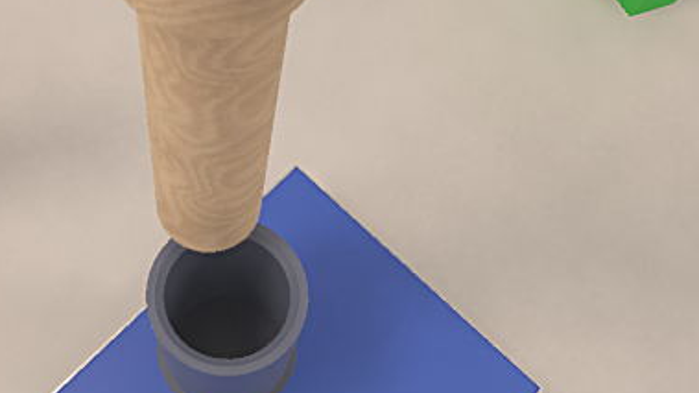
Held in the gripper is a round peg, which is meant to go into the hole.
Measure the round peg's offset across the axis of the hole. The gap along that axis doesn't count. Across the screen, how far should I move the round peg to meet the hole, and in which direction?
3 mm to the right

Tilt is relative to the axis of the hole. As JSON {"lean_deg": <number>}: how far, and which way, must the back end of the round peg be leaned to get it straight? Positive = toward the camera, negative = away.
{"lean_deg": 5}

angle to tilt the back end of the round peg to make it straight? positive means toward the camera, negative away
+5°

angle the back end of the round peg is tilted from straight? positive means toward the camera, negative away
-5°

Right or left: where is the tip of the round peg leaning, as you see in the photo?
left

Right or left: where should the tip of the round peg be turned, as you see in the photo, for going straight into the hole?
right

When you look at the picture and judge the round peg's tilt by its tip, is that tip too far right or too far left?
The tip is too far left.

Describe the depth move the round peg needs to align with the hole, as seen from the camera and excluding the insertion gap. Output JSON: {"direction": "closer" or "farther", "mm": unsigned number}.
{"direction": "closer", "mm": 17}

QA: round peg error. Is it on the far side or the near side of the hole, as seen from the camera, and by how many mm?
Far side, 17 mm

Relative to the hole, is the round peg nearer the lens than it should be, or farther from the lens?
Farther
